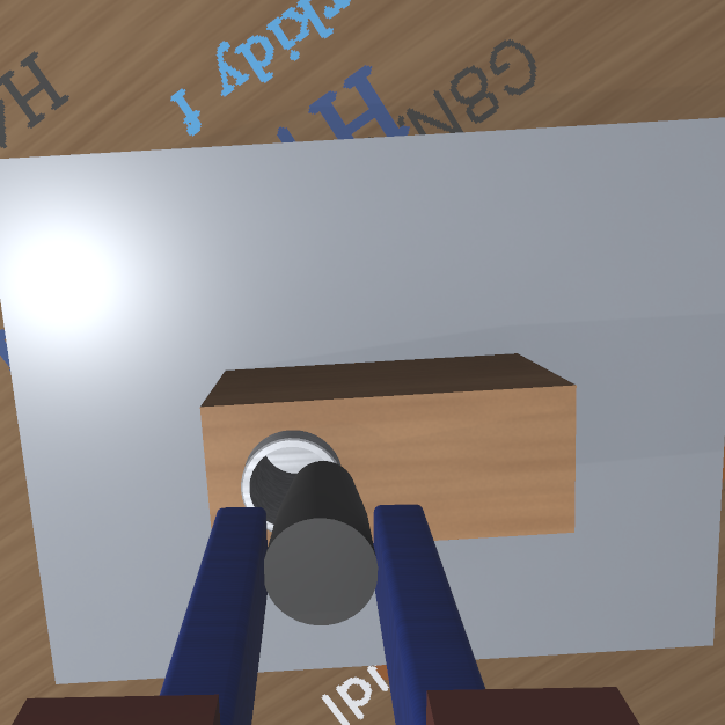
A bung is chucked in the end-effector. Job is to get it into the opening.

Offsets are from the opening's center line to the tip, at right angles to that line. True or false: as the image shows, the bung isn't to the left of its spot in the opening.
True
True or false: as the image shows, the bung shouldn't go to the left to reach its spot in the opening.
False
